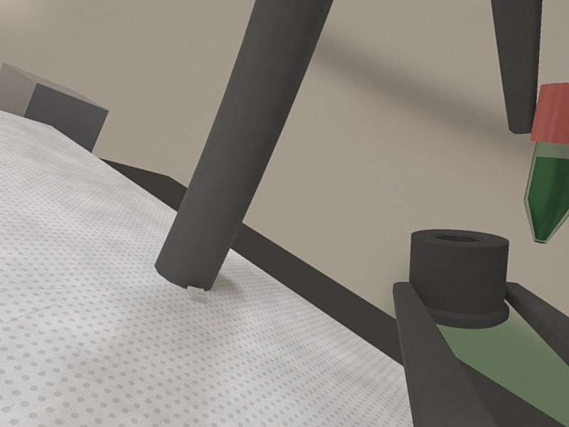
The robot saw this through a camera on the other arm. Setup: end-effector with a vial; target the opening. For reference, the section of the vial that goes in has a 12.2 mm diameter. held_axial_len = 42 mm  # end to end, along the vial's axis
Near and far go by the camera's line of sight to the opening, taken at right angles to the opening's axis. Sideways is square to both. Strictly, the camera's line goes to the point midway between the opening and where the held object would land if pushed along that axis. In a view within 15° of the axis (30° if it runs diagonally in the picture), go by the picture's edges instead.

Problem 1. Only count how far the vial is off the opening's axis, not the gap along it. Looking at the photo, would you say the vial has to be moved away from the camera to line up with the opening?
Yes
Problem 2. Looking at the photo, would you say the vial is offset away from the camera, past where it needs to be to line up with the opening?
No
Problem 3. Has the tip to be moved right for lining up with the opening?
No
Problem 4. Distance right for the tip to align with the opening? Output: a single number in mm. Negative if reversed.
-21.6
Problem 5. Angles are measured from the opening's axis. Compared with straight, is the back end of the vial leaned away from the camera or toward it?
Toward the camera
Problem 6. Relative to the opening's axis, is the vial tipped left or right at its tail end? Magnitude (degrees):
Right, 6°
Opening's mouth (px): (458, 237)
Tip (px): (540, 242)
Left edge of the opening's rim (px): (436, 235)
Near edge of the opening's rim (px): (455, 241)
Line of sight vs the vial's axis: 78°
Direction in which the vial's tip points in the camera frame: [-0.07, 0.97, 0.23]
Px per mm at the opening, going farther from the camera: 0.6
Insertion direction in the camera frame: [0.00, 0.99, 0.14]
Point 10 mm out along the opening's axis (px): (460, 205)
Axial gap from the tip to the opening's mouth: 1.2 mm
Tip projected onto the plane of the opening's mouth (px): (539, 246)
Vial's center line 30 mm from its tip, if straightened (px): (549, 133)
